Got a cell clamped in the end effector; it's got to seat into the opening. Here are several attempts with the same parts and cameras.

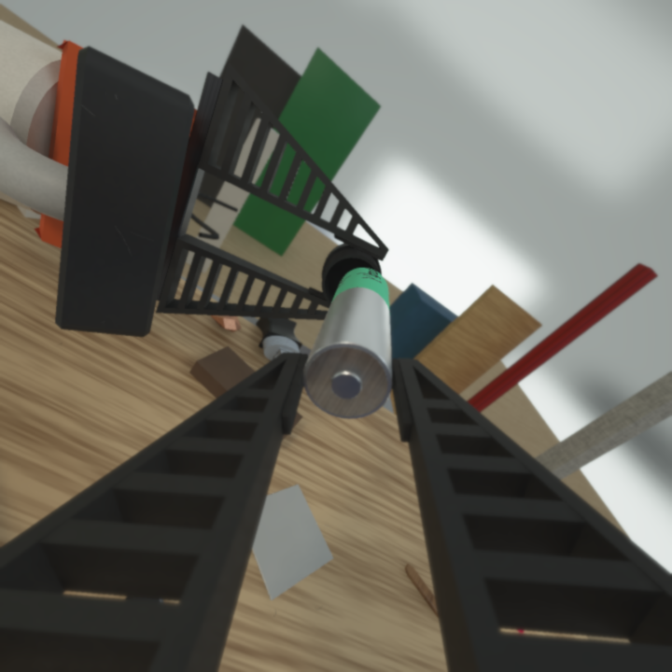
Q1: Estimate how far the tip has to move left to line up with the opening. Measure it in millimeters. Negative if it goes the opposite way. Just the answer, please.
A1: +4.7
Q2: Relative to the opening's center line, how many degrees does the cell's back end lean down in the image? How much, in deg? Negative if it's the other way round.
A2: +3
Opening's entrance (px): [351, 285]
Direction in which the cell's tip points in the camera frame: [0.13, -0.42, 0.90]

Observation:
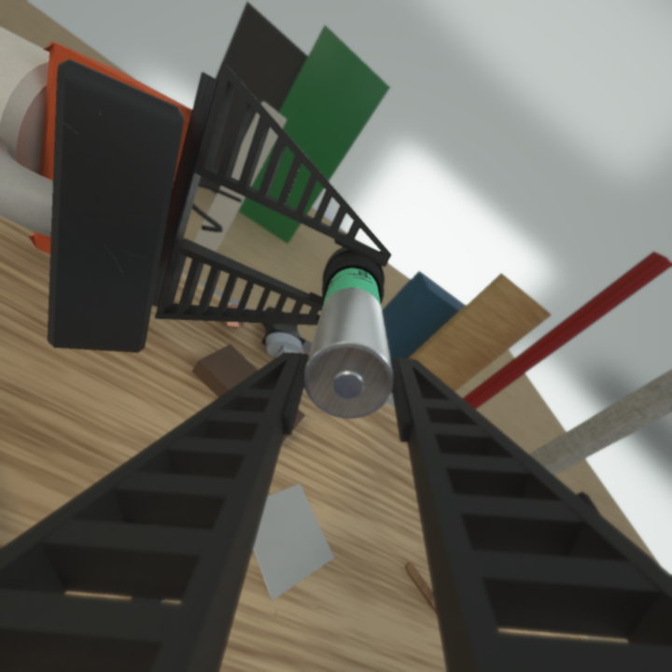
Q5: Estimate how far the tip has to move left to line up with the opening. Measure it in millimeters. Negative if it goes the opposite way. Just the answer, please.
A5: 0.0
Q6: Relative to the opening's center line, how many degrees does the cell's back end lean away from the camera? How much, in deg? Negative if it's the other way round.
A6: 0
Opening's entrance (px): [352, 292]
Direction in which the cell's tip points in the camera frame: [0.06, -0.42, 0.91]

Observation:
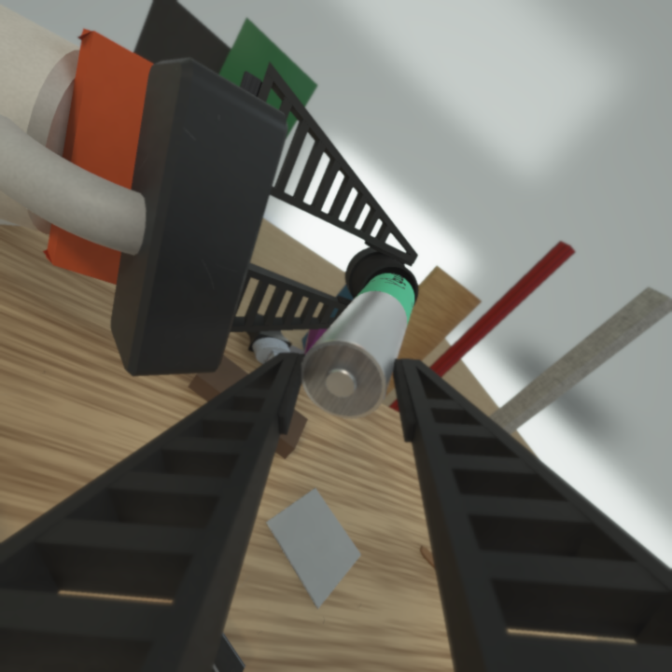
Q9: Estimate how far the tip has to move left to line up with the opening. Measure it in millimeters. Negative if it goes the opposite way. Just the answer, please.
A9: -1.8
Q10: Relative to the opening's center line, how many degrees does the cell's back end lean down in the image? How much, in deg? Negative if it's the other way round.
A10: -2
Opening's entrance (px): [389, 293]
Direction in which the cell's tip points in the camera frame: [0.29, -0.38, 0.88]

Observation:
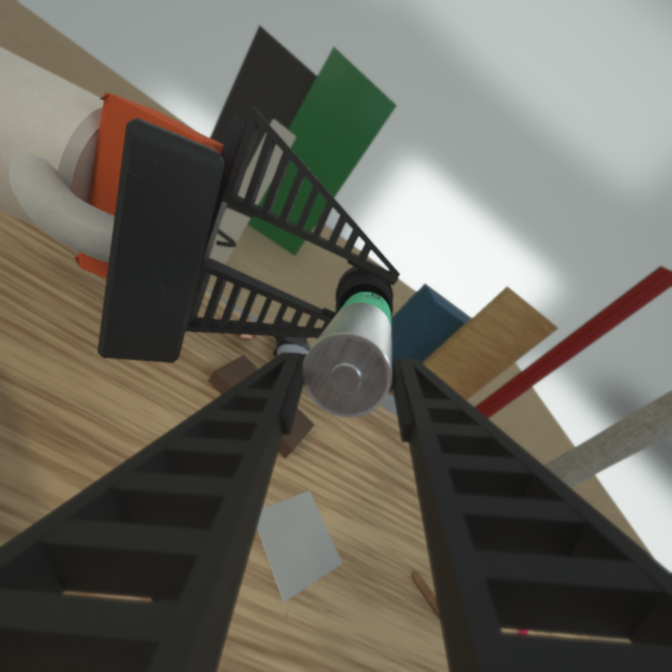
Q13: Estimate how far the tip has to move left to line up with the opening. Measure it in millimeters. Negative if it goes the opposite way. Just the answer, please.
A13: +0.8
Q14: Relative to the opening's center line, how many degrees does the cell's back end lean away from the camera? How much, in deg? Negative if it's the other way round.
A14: -8
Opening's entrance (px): [364, 309]
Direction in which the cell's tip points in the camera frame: [0.15, -0.26, 0.95]

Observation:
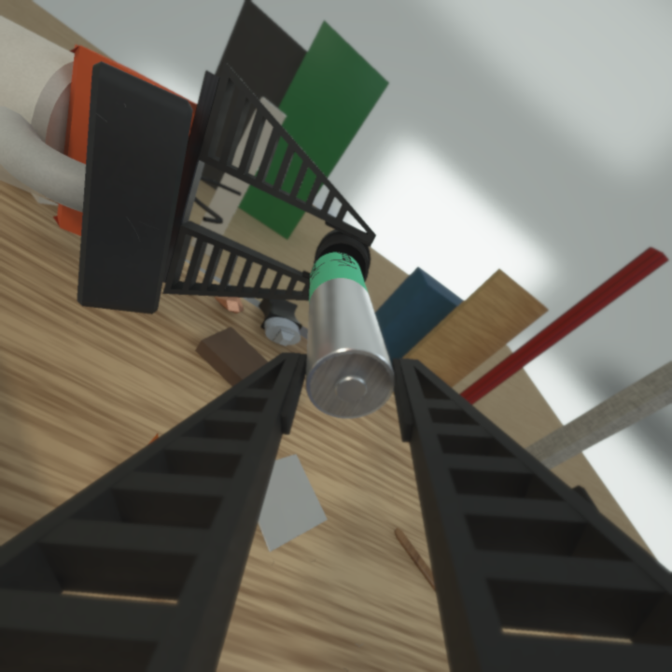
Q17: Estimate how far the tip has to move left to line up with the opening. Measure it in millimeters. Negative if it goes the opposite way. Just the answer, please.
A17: -1.1
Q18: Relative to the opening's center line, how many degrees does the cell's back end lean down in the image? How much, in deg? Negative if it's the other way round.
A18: +6
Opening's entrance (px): [340, 268]
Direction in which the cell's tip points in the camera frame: [-0.05, -0.51, 0.86]

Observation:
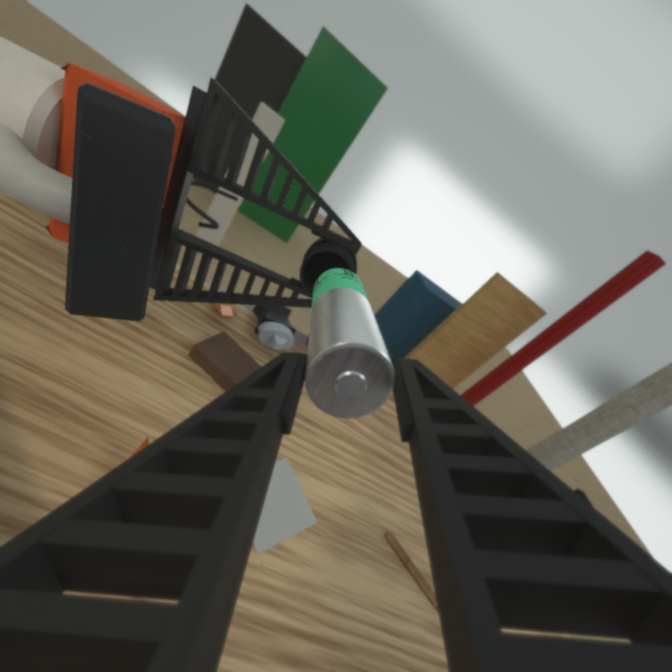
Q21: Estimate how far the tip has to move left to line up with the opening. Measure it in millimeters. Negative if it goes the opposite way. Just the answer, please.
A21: +6.9
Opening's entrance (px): [326, 276]
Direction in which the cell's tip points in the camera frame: [-0.04, -0.42, 0.91]

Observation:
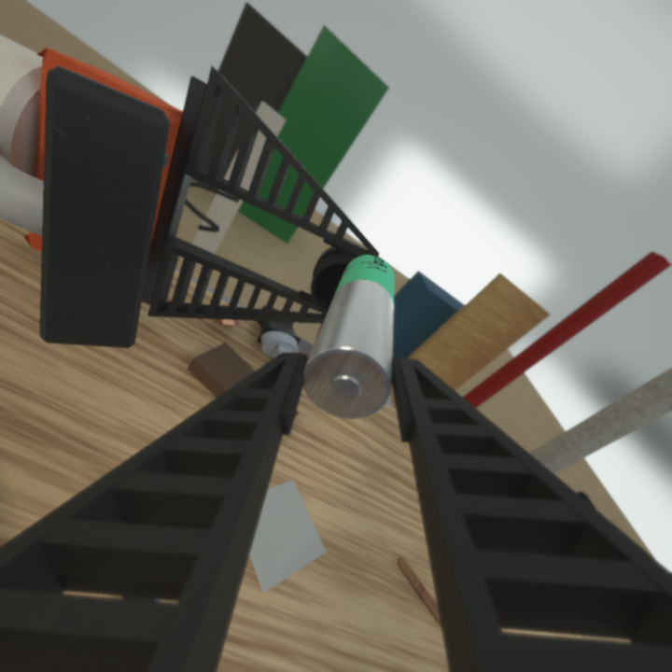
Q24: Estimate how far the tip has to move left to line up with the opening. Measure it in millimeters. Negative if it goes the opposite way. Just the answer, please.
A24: +11.5
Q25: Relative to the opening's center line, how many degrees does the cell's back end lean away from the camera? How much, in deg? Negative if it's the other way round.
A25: +6
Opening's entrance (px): [340, 290]
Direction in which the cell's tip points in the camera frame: [0.16, -0.50, 0.85]

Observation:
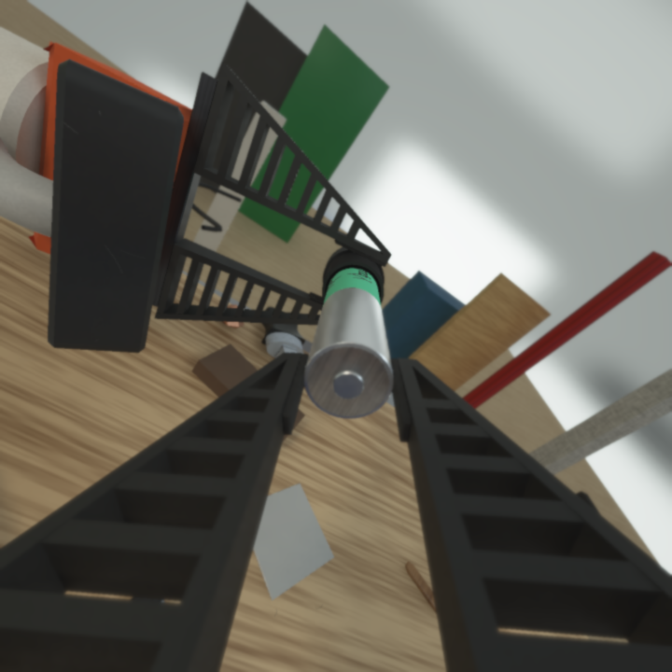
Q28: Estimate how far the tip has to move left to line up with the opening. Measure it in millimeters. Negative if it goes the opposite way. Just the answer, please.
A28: 0.0
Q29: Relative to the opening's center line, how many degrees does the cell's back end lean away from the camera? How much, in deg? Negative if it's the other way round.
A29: 0
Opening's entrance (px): [352, 292]
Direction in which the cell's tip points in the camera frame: [0.06, -0.42, 0.91]
